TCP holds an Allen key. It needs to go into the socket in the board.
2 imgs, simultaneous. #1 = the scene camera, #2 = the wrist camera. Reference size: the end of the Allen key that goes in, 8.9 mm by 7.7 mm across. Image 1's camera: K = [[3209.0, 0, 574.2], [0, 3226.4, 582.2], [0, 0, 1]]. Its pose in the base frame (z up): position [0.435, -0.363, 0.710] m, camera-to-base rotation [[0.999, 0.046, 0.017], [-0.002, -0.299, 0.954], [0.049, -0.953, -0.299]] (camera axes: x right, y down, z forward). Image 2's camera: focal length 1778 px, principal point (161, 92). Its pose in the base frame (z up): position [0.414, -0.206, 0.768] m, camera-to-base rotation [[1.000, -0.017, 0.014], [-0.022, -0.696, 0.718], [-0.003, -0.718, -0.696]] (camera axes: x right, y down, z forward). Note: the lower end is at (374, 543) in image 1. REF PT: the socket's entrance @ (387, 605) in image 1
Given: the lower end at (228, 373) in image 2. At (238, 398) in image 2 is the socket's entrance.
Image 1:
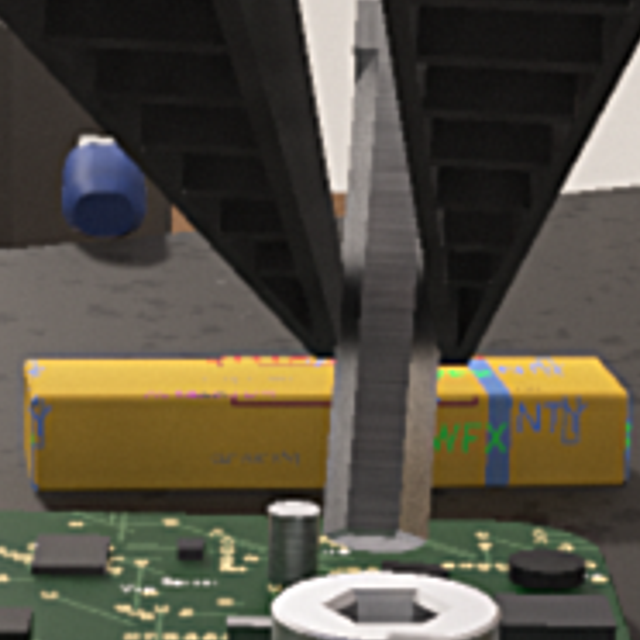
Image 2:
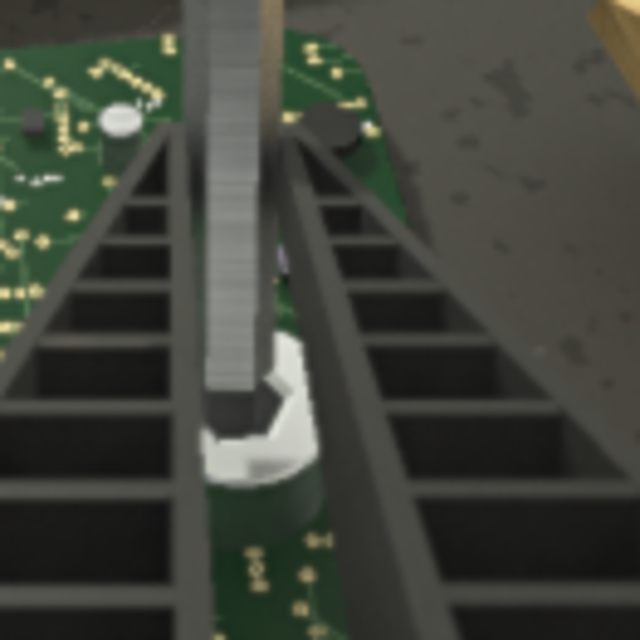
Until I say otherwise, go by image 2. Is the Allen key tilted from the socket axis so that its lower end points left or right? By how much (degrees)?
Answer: 1.4° right
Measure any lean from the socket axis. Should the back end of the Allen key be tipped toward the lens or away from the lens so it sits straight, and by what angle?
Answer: Toward the lens, 27.5°
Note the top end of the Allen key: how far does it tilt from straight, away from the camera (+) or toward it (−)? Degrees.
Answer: 27.5°
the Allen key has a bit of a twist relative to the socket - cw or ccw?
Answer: cw
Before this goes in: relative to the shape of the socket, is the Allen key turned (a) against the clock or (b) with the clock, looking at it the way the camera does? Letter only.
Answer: b
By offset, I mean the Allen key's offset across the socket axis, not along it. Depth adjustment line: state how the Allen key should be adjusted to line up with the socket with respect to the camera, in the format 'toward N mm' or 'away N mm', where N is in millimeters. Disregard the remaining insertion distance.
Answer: away 1 mm
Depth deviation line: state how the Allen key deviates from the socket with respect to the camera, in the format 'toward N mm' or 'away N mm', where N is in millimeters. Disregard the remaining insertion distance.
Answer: toward 1 mm
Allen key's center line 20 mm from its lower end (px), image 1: (390, 313)
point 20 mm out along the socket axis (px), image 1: (394, 377)
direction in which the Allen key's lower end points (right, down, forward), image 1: [-0.06, 0.98, -0.18]
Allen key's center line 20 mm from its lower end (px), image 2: (231, 175)
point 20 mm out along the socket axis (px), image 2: (244, 266)
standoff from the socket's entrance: 6 mm
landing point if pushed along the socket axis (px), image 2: (227, 409)
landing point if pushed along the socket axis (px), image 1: (372, 609)
